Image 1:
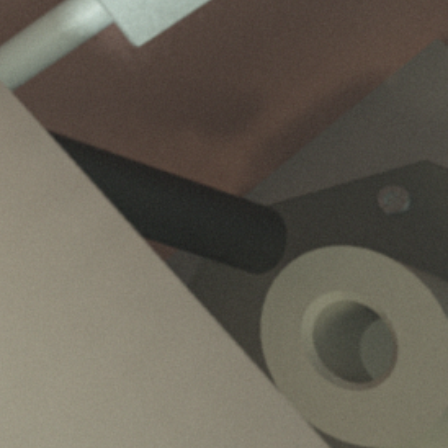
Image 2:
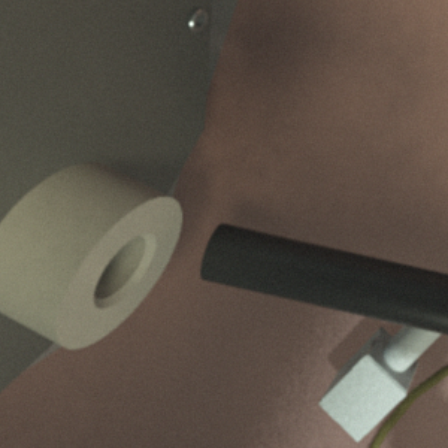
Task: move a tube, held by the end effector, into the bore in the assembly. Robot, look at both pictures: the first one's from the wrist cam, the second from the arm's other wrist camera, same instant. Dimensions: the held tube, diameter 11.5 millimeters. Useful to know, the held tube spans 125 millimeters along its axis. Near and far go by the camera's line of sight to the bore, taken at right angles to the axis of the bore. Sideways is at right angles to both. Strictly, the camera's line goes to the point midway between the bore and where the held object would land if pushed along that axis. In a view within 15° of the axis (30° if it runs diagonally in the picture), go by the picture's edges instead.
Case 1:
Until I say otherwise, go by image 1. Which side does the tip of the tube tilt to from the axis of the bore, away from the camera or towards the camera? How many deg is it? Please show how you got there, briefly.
If it were straight, the tube would be seen about 37° from end-on
It's seen about 50° from end-on
Its back end leans 50 - 37 = 13° away from the camera, so its tip points towards the camera
So: 13 degrees towards
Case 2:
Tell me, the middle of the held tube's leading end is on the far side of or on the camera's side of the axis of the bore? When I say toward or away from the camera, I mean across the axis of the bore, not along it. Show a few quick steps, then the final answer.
Image 1: tip at [259, 239], bore at [346, 339]
Image 2: tip at [213, 251], bore at [126, 270]
Let g be the gap along the axis, d the offset away from image 1's camera, and s the offset downward in image 1
s ≈ -10.4 mm
In image 1 it looks 13.5 mm out along the axis: 0.5 g + 0.86 d + 0.07 s = 13.5
In image 2 it looks 11.7 mm out along the axis: 0.9 g + 0.09 d - 0.42 s = 11.7
Solving: g = 6.9 mm, d = 12.5 mm
So: far side
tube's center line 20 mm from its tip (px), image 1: [157, 205]
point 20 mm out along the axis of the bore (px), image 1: [261, 312]
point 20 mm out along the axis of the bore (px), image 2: [223, 320]
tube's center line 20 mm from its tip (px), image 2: [309, 272]
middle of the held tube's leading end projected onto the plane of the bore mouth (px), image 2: [184, 236]
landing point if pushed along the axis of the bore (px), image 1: [286, 249]
